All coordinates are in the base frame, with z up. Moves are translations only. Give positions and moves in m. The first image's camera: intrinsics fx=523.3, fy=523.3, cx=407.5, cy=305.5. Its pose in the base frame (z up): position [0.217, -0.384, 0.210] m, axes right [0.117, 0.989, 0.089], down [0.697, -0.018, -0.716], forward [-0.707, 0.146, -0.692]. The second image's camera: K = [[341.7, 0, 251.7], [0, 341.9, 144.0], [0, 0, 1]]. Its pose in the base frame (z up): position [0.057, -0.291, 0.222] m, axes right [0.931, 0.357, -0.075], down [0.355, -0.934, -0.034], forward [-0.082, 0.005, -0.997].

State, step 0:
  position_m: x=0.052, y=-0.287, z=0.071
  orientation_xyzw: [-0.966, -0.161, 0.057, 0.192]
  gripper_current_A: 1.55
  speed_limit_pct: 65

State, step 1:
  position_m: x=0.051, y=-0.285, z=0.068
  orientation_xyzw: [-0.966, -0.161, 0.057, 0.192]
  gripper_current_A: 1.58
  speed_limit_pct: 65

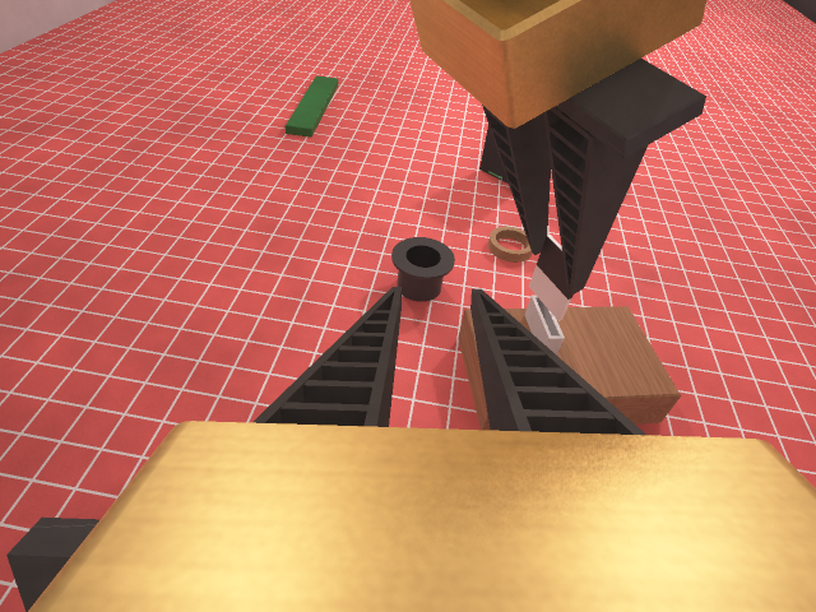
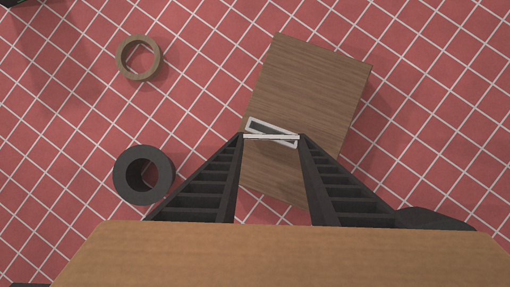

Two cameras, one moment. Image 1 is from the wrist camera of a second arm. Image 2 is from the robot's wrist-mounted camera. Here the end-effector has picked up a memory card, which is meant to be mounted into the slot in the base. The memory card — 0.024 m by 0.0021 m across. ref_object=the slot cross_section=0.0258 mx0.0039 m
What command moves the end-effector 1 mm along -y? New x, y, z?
x=0.051, y=-0.286, z=0.068
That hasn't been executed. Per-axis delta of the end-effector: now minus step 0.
x=-0.001, y=0.002, z=-0.003
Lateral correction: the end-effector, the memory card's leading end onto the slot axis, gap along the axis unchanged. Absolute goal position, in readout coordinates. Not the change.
x=0.051, y=-0.281, z=0.068
